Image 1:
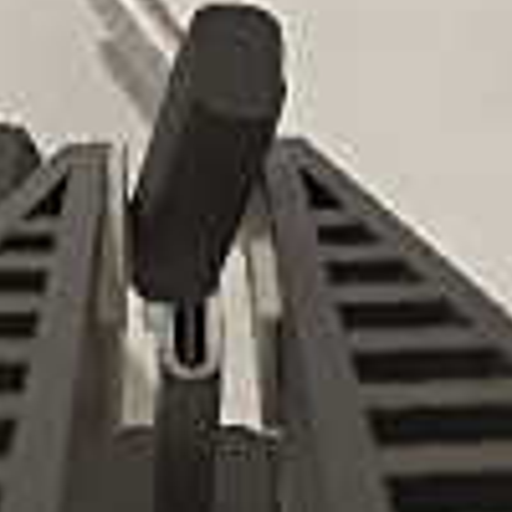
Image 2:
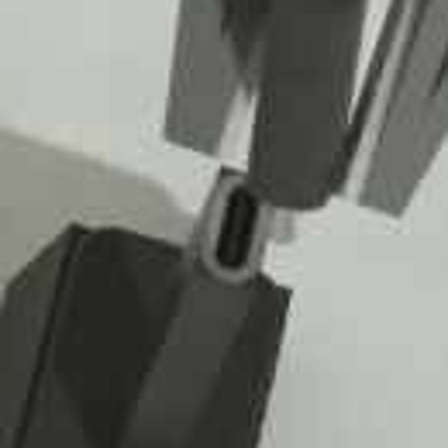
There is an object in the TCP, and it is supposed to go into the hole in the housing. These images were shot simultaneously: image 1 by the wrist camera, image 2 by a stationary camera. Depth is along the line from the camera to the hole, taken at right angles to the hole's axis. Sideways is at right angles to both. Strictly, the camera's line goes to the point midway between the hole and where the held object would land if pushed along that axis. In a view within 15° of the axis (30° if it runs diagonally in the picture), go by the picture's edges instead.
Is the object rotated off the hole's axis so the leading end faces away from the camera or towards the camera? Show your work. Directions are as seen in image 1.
If it were straight, the object would be seen about 33° from end-on
It's seen about 31° from end-on
Its back end leans 33 - 31 = 2° towards the camera, so its leading end points away from the camera
Answer: Away
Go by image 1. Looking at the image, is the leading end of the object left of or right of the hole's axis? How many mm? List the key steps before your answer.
Leading end at (155, 293), hole at (191, 325)
Gap along the axis ≈ 5.4 mm
Pushed straight in, it lands at (154, 326)
Its miss has a component of 36.4 px left
Scale that way ≈ 11.34 px/mm
Offset = 36.4 / 11.34 = 3.2 mm
Answer: Left, 3.2 mm
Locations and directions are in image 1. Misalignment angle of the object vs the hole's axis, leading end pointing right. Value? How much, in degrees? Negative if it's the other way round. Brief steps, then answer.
Leading end at (155, 293)
30 mm back along its center line: (226, 92)
If it were straight, that would be at (163, 73)
The difference has a component of 63.3 px right
At about 13.59 px/mm, that's 63.3 / 13.59 = 4.7 mm
Its back end leans asin(4.7 / 30) = 9° that way, so its leading end points left
Answer: -9
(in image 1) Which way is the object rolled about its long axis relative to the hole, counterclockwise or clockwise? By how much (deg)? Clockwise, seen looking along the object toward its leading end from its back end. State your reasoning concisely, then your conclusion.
Across its leading end, its midline runs from (141, 291) to (170, 294)
Matched to the hole, that would run from (141, 291) to (170, 294)
So it's rolled about 0°
Answer: 0 degrees
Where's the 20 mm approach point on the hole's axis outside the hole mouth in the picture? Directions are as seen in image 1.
(199, 194)
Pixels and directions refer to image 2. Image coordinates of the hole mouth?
(237, 227)
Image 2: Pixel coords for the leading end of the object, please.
(288, 207)
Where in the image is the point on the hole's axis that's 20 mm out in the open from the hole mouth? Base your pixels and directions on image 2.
(290, 110)
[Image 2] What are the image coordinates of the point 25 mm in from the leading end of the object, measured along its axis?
(314, 31)
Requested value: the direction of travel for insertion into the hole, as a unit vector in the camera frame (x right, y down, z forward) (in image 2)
[-0.13, 0.54, 0.84]
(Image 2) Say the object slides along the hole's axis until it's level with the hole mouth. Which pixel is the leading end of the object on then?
(273, 238)
